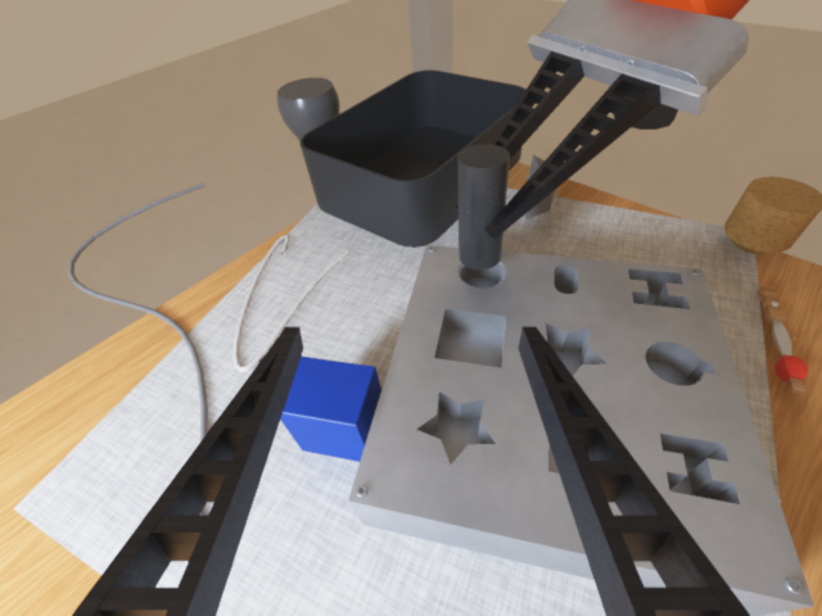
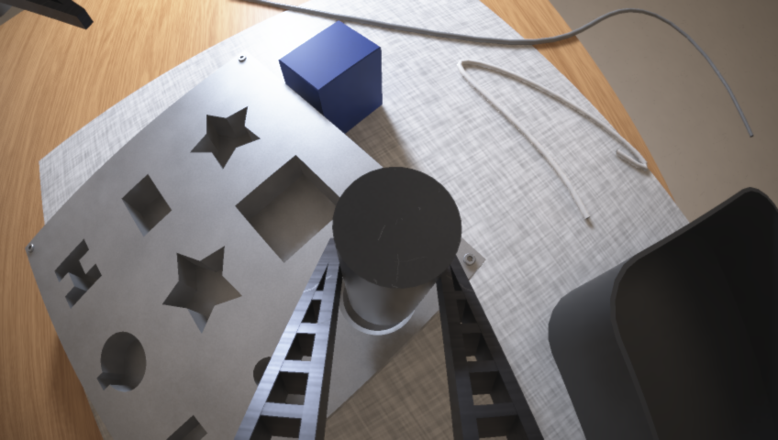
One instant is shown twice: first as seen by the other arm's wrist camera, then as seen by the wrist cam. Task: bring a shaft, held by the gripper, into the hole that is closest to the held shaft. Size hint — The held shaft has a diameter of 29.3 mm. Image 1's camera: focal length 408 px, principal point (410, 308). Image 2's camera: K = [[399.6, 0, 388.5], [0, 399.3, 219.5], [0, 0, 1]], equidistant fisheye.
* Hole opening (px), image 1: (482, 270)
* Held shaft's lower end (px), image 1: (480, 256)
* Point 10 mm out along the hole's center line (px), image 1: (482, 260)
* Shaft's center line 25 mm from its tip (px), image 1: (481, 225)
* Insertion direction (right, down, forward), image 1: [0.08, 0.66, 0.75]
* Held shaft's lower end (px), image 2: (384, 288)
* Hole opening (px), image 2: (377, 295)
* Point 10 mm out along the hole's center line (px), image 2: (376, 290)
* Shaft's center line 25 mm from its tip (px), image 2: (387, 273)
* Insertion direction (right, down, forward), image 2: [0.00, 0.38, 0.93]
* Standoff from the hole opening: 12 mm
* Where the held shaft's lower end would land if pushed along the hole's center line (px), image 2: (384, 294)
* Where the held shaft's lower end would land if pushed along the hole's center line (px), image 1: (479, 268)

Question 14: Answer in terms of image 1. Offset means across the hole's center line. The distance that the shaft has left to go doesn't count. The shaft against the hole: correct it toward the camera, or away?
toward the camera

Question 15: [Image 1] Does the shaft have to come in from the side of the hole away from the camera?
Yes

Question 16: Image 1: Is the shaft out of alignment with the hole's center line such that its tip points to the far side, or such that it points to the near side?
Near side

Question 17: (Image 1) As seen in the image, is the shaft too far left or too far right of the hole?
Too far left

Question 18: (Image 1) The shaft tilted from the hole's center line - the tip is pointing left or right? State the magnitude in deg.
1° right

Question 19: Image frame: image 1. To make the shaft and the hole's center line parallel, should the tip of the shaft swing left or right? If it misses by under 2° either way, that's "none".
none
